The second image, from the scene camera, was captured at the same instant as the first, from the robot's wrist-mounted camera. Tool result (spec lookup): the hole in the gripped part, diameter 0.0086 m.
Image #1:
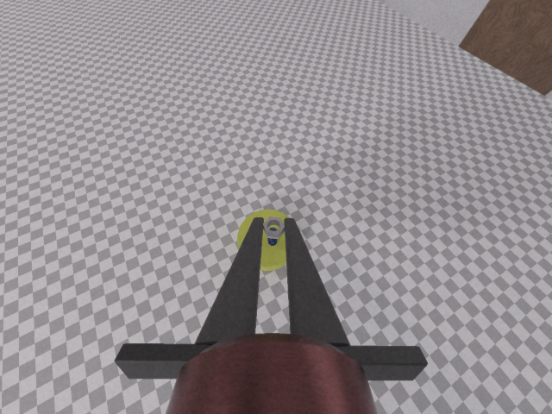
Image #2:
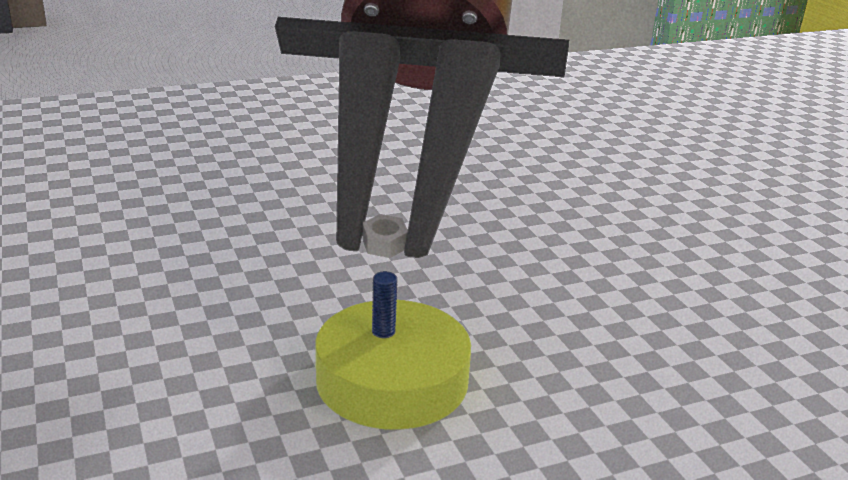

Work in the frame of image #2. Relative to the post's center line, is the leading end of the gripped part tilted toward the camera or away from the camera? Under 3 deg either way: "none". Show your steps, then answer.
If it were straight, the gripped part would be seen about 61° from end-on
It's seen about 53° from end-on
Its tail end leans 61 - 53 = 8° toward the camera, so its leading end points away from the camera
Answer: away
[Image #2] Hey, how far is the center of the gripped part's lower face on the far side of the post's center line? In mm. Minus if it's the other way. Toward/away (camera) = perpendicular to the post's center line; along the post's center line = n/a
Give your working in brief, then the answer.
Image #2: leading end at (384, 244), post at (385, 277)
Image #1: leading end at (273, 230), post at (272, 232)
Let g be the gap along the axis, d the offset away from image #2's camera, and s the offset to the right in image #2
s ≈ -0.4 mm
In image #2 it looks 10.1 mm out along the axis: 0.85 g + 0.52 d = 10.1
In image #1 it looks 1.2 mm out along the axis: 0.36 g - 0.92 d - 0.15 s = 1.2
Solving: g = 10.2 mm, d = 2.8 mm
Answer: 2.8
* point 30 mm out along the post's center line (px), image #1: (272, 214)
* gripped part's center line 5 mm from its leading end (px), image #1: (273, 226)
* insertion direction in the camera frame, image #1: [-0.02, 0.47, 0.88]
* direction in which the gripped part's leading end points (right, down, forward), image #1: [0.00, 0.57, 0.82]
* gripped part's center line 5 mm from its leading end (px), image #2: (385, 231)
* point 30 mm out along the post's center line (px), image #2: (387, 191)
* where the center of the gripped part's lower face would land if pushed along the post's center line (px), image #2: (384, 272)
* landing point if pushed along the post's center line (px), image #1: (273, 235)
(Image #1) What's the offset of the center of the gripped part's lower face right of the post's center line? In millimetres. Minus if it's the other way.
0.9
